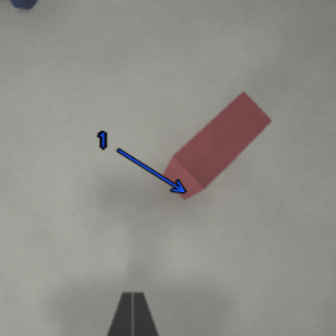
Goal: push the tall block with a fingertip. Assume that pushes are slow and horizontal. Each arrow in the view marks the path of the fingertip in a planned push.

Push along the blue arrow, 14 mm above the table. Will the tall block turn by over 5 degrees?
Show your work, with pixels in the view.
The push goes from (118, 150) to (183, 191).
In the view, it goes mostly right.
The center of mass is at (211, 151). Projected to the push's height, it's at (205, 157).
The push's line passes below the center of mass.
Pushing right, below the center of mass, turns it counterclockwise.
Answer: Yes.
